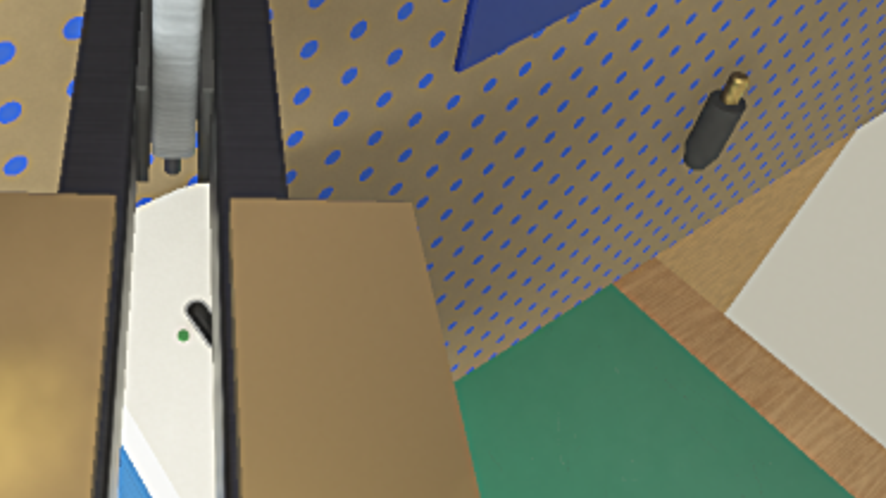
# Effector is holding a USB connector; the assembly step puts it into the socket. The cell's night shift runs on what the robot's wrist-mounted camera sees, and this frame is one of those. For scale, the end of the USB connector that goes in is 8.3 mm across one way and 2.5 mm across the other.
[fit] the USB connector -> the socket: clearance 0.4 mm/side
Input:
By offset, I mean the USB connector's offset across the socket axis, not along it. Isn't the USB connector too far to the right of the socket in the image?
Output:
No
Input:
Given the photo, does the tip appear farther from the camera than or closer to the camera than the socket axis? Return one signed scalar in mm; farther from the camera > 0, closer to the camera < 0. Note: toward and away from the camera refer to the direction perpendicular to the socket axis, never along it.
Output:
10.0
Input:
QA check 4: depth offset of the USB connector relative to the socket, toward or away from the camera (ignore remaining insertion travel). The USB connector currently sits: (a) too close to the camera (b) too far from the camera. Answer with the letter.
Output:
b
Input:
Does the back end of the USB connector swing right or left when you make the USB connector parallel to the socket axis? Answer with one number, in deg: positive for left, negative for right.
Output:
0.3
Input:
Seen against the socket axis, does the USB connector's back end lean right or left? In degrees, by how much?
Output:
Right, 0.3°
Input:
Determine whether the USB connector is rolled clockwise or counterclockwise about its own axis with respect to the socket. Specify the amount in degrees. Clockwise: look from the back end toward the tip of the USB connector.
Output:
Clockwise, 32.0°
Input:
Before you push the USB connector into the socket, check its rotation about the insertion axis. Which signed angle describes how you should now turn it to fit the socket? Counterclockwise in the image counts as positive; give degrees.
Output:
+32.0°
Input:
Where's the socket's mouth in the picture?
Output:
(206, 323)
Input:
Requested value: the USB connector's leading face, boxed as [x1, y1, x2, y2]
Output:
[164, 135, 181, 176]
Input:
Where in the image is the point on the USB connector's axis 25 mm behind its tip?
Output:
(176, 25)
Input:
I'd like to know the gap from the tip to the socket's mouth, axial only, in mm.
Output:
28.4 mm
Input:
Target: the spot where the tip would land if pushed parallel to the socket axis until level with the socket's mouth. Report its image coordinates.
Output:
(170, 270)
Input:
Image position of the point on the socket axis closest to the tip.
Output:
(215, 209)
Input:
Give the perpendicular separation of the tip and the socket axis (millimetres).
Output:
11.9 mm
